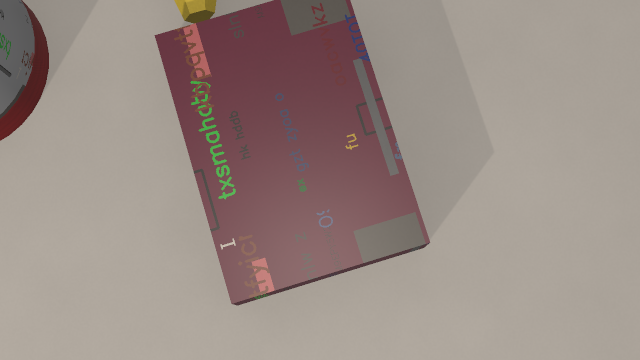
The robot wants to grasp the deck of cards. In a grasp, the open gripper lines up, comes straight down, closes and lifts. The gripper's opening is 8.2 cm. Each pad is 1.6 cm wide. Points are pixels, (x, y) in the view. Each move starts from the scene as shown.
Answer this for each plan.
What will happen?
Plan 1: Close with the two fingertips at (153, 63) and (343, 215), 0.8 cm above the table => A finger hits the deck of cards on the way in.
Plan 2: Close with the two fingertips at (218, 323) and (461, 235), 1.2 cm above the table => It's held firmly, and lifts cleanly.
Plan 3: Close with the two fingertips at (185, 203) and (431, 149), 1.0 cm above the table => It's held firmly, and lifts cleanly.
